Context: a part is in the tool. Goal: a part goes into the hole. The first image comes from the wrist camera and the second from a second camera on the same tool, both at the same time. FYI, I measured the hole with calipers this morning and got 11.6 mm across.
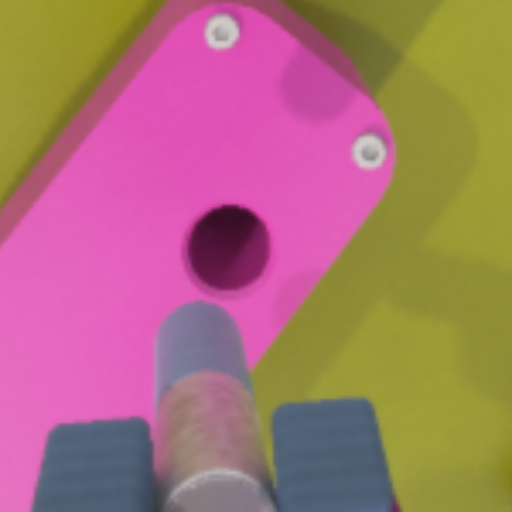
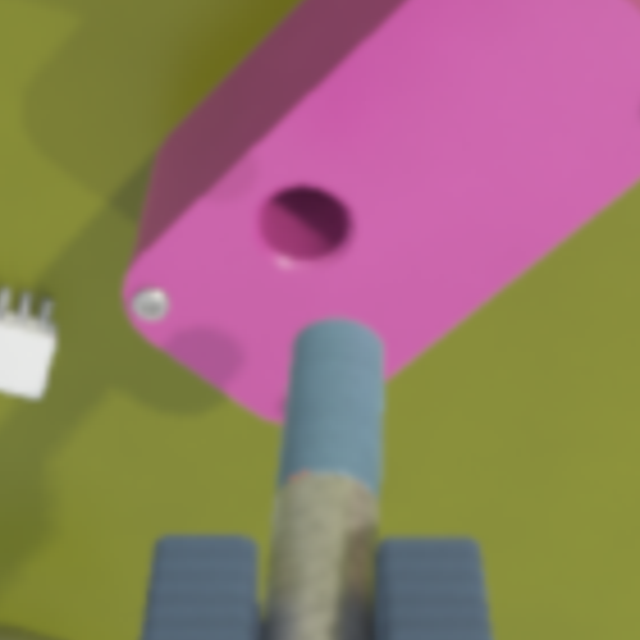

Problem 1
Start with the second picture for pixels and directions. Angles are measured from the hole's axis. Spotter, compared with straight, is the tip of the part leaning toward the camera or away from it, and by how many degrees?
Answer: Toward the camera, 6.0°
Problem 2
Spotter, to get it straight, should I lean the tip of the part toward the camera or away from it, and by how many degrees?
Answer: Away from the camera, 6.0°
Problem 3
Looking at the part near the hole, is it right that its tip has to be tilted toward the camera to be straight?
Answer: No
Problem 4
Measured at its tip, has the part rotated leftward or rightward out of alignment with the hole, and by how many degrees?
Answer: Rightward, 1.9°
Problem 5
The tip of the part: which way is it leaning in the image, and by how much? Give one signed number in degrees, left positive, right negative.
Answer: -1.9°
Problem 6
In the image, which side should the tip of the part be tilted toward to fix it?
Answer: Left
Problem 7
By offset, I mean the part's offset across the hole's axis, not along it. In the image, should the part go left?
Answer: Yes
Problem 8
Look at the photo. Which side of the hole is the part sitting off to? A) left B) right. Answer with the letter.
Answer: B
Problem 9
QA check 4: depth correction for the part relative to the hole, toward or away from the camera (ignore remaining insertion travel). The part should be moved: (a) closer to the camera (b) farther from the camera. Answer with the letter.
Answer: b
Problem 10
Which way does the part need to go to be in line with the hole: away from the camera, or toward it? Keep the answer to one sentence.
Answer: It needs to go away from the camera.
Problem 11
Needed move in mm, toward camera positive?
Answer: -1.1 mm
